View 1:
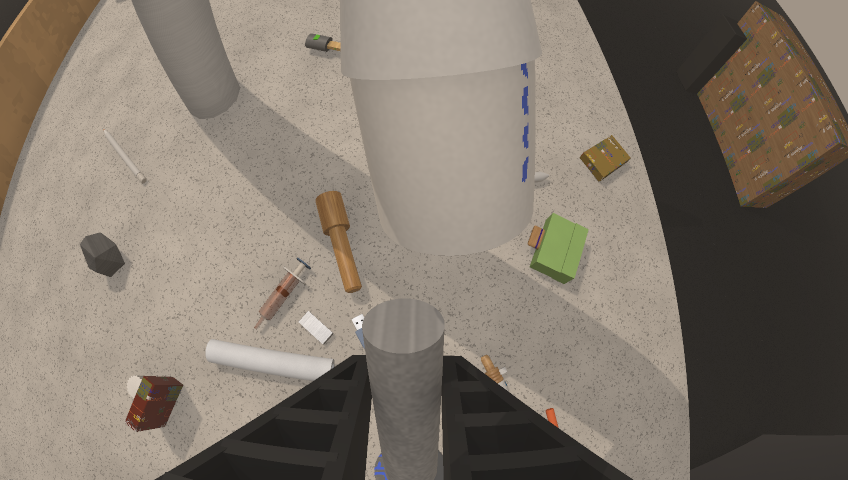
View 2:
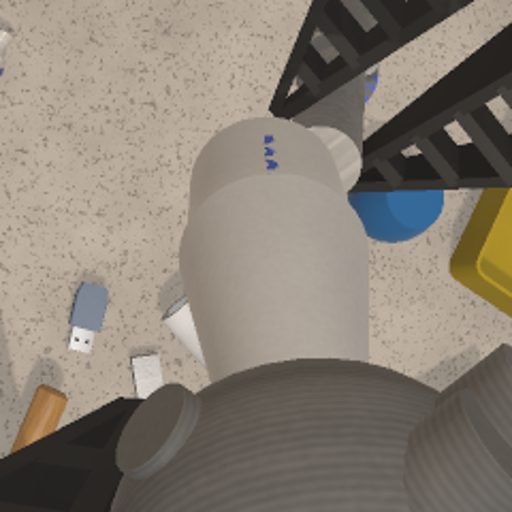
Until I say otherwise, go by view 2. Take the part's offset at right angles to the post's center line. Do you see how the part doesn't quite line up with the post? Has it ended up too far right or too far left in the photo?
It's ended up too far left.
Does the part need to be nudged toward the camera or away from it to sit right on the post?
Away from it
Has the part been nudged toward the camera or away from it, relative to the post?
Toward it
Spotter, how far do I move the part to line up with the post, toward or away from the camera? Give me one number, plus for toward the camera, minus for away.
-2.8 mm
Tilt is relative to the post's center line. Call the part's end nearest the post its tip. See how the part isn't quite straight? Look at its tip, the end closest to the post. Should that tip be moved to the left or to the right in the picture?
Right
